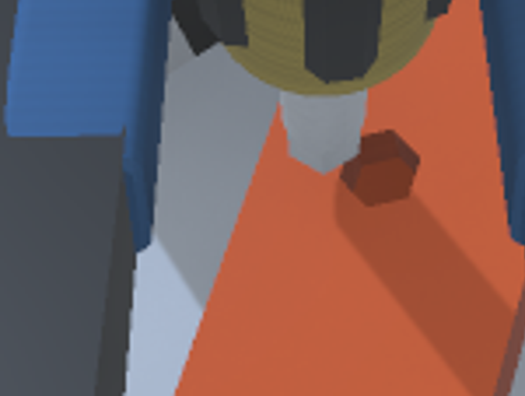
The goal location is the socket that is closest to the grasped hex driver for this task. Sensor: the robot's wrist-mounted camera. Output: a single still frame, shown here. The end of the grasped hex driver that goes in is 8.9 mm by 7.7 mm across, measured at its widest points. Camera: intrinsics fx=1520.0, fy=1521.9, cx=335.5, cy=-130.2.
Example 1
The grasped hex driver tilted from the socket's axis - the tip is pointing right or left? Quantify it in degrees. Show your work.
Tip at (323, 136)
30 mm back along its center line: (323, 48)
If it were straight, that would be at (283, 36)
The difference has a component of 33.8 px right
At about 10.64 px/mm, that's 33.8 / 10.64 = 3.2 mm
Its back end leans asin(3.2 / 30) = 6° that way, so its tip points left
Answer: left, 6°
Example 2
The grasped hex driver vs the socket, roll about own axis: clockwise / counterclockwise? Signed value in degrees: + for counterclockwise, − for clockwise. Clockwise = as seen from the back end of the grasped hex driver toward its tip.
+19
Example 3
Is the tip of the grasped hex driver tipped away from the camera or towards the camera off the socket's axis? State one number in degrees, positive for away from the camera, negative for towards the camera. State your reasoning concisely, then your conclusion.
Tip at (323, 136)
30 mm back along its center line: (323, 48)
If it were straight, that would be at (283, 36)
The difference has a component of 23.6 px towards the camera
At about 9.83 px/mm, that's 23.6 / 9.83 = 2.4 mm
Its back end leans asin(2.4 / 30) = 5° that way, so its tip points away from the camera
Answer: +5
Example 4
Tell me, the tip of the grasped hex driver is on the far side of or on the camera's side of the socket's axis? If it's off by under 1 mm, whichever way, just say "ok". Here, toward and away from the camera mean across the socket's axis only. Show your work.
Tip at (323, 136), socket at (379, 167)
Gap along the axis ≈ 3.5 mm
Pushed straight in, it lands at (327, 146)
Its miss has a component of 38.6 px away from the camera
Scale that way ≈ 8.53 px/mm
Offset = 38.6 / 8.53 = 4.5 mm
Answer: far side
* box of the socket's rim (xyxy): [340, 129, 419, 206]
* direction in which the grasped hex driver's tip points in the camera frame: [-0.01, 0.43, 0.90]
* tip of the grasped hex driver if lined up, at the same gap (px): (376, 158)
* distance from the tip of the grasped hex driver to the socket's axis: 6.5 mm
